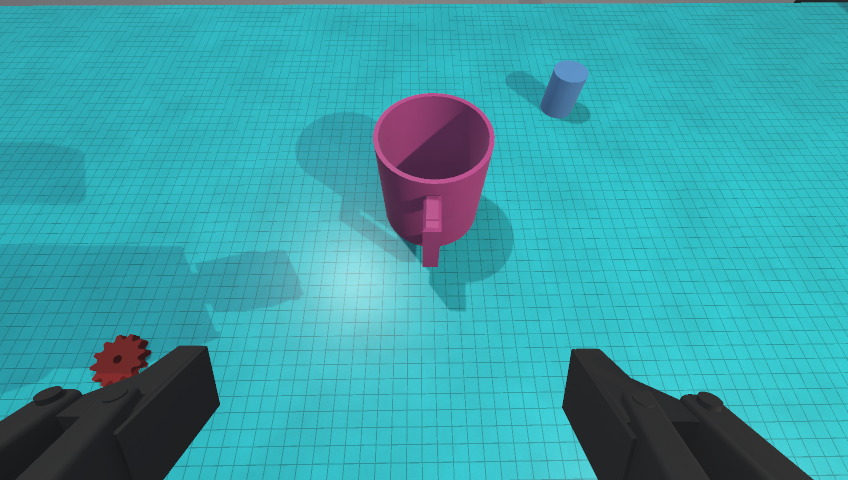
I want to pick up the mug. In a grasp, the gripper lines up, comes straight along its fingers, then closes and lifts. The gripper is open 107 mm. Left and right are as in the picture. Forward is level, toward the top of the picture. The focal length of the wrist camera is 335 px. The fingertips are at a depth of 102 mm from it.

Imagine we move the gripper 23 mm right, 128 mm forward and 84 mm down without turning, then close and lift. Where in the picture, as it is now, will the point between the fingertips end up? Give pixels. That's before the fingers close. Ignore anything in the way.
(441, 193)

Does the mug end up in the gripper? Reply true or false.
true
